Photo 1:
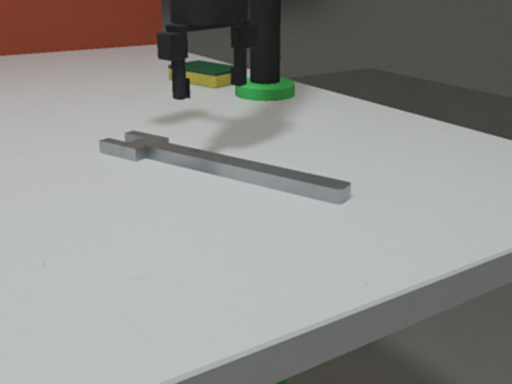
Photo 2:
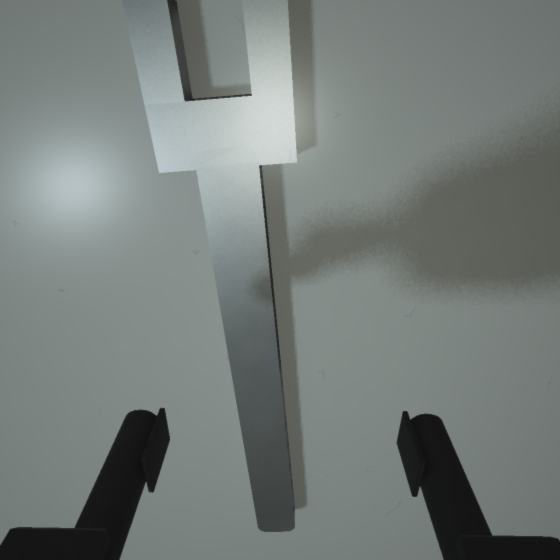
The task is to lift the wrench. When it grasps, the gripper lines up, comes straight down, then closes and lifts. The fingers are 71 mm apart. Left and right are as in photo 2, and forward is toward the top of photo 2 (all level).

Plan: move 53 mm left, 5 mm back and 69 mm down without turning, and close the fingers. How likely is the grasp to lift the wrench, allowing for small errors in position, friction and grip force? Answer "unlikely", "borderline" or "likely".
unlikely
